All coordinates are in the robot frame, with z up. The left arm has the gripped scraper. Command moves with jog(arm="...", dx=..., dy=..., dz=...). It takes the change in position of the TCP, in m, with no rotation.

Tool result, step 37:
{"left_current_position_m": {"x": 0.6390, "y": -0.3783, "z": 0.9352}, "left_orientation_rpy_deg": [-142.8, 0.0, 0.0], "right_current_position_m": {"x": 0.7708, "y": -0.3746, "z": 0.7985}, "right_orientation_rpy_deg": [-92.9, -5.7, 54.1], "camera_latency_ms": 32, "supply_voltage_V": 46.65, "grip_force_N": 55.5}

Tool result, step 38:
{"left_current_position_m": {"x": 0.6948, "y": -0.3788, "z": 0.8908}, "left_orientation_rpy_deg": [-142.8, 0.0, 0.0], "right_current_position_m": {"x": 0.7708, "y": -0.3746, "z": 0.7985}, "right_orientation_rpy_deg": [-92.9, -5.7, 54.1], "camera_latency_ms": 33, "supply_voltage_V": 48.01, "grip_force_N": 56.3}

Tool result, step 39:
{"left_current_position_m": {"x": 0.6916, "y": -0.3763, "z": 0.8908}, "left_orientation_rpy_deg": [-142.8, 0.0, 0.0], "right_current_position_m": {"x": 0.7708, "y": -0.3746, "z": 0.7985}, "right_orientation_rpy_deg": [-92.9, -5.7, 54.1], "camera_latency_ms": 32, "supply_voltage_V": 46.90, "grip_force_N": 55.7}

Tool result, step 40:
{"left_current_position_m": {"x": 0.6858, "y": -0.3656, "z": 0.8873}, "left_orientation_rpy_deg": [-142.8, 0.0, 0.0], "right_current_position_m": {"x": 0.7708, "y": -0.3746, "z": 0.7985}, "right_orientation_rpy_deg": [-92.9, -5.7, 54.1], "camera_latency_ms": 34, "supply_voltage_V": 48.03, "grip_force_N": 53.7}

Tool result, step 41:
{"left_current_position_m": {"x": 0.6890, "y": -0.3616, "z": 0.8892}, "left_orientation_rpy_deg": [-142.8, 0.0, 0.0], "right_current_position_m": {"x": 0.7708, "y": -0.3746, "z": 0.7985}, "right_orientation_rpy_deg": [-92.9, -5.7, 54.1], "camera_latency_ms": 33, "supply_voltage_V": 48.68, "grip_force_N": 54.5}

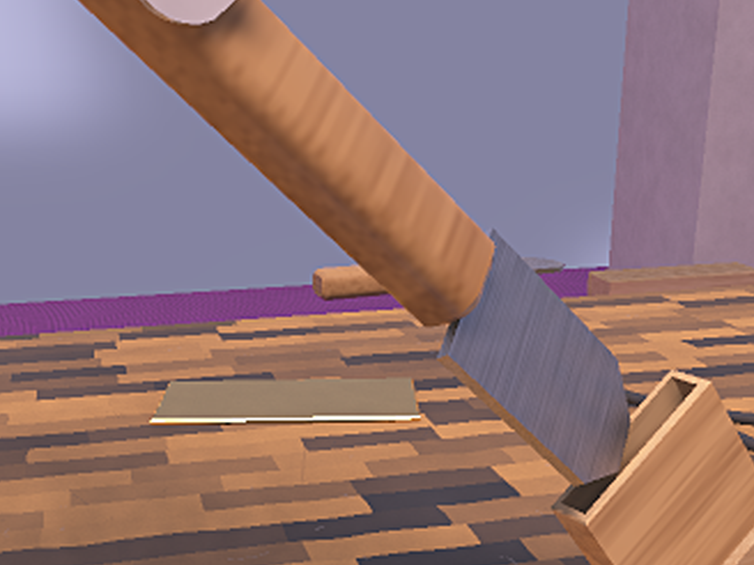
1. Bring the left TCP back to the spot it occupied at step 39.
jog(arm="left", dx=0.0026, dy=-0.0147, dz=0.0016)

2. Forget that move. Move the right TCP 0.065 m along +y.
jog(arm="right", dx=0.0000, dy=0.0650, dz=0.0000)
